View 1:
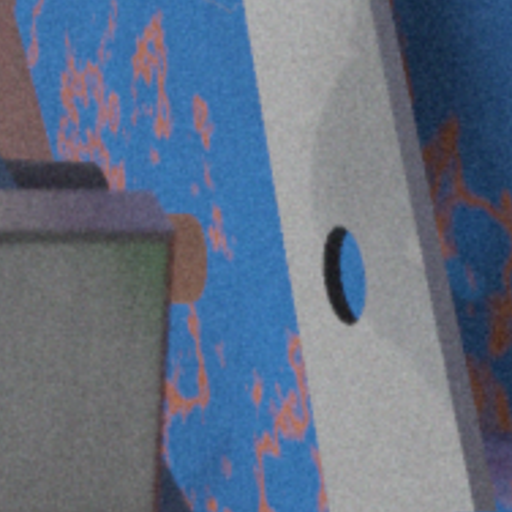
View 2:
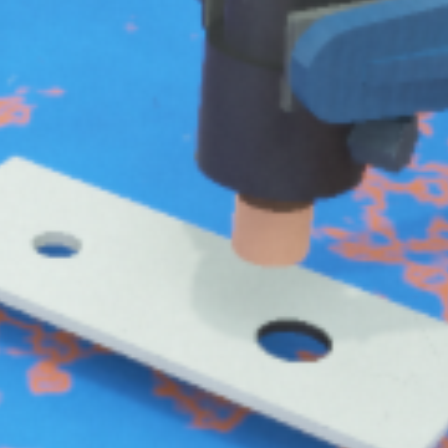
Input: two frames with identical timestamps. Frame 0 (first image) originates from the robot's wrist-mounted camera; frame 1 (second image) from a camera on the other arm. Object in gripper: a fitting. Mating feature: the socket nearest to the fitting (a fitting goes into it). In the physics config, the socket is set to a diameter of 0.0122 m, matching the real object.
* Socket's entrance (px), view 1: x=343, y=275
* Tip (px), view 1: x=192, y=258
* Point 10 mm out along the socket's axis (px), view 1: x=266, y=278
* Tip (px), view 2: x=269, y=249
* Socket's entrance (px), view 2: x=294, y=340
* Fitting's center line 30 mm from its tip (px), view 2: x=293, y=47
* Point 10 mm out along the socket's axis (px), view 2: x=303, y=284
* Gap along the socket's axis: 17 mm
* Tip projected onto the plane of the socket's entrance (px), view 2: x=254, y=347
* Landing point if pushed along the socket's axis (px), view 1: x=320, y=253
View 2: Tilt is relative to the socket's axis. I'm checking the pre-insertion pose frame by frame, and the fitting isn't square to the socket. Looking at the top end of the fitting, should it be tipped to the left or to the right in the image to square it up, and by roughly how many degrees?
To the right, about 1.9°
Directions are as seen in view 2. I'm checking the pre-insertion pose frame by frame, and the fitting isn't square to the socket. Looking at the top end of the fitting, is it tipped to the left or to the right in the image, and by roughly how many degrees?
To the left, about 1.9°
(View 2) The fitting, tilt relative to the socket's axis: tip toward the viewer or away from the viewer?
Toward
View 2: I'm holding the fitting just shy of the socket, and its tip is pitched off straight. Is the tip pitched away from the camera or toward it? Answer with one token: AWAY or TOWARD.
TOWARD
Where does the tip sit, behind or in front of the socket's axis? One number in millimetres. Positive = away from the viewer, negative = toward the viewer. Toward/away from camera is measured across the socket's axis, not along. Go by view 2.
-4
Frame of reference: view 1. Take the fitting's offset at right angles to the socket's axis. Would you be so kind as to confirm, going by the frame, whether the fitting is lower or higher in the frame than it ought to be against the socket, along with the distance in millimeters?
Higher, 3 mm
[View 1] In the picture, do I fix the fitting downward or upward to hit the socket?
Fix it downward in the picture.
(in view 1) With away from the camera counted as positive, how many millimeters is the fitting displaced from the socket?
6 mm
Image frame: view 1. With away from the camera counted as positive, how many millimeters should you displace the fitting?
-6 mm
